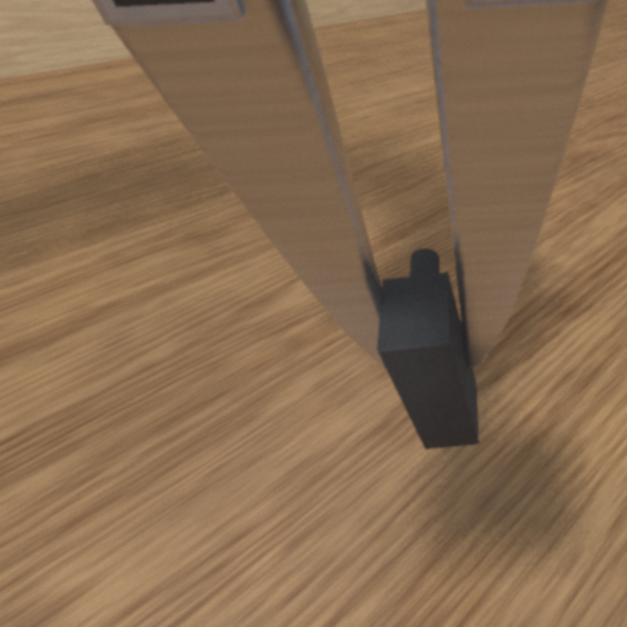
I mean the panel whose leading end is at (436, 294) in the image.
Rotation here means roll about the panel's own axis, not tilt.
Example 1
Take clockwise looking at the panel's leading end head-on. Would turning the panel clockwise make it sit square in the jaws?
No
